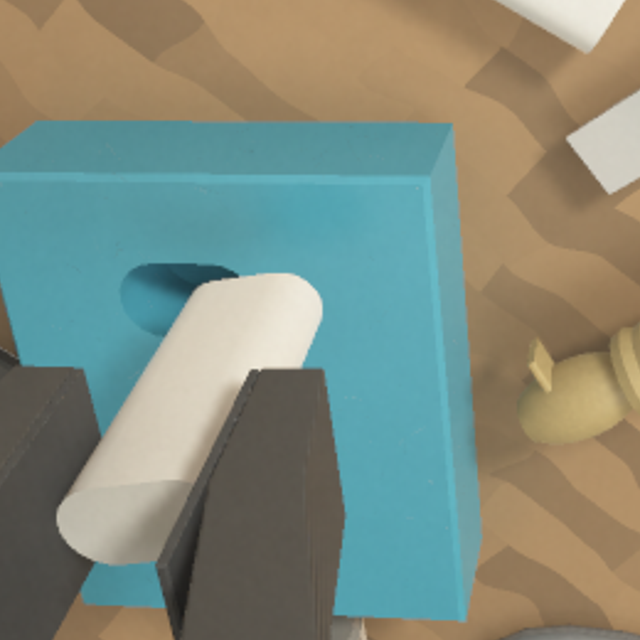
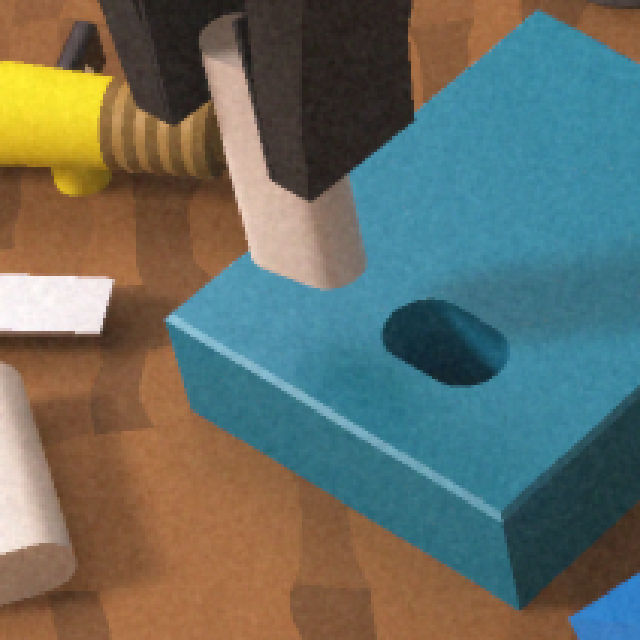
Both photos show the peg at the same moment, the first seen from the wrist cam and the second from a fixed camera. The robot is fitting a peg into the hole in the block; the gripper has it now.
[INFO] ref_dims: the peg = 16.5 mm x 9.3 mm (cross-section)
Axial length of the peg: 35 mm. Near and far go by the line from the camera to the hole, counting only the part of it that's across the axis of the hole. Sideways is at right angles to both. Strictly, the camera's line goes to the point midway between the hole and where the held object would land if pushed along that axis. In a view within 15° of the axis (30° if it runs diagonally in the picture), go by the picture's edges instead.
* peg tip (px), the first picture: [255, 309]
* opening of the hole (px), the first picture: [188, 301]
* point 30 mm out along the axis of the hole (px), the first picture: [84, 446]
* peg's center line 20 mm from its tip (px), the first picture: [198, 418]
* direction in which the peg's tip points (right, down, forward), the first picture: [0.05, -0.43, 0.90]
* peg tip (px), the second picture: [308, 256]
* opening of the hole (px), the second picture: [445, 342]
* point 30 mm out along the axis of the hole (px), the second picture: [411, 176]
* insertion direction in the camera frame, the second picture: [0.02, 0.60, 0.80]
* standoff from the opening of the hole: 13.4 mm
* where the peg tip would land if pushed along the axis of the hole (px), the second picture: [326, 328]
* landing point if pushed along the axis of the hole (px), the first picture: [288, 254]
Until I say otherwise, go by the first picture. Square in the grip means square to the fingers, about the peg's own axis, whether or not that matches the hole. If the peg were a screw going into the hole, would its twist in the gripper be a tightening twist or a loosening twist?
It would be a loosening twist of 9.2 degrees.
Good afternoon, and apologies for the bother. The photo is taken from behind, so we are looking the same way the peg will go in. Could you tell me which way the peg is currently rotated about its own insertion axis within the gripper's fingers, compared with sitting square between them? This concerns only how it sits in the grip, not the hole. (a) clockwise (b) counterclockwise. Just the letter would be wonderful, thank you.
b
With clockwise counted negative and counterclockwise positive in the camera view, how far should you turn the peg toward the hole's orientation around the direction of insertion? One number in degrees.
-9.2°
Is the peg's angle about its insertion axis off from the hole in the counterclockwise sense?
Yes.
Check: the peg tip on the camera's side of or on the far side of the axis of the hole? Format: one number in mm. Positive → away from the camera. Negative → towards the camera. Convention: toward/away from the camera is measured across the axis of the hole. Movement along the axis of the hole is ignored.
-14.7
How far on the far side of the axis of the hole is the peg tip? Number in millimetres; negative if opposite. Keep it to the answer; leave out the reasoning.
-14.7
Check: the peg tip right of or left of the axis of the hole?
right
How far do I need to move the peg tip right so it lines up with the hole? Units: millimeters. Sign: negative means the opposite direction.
-7.5
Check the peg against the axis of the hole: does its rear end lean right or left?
right
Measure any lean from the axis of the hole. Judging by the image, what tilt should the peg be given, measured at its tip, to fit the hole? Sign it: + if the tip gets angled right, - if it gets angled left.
2.4°
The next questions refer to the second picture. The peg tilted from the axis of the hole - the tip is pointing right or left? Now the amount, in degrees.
0.5° left
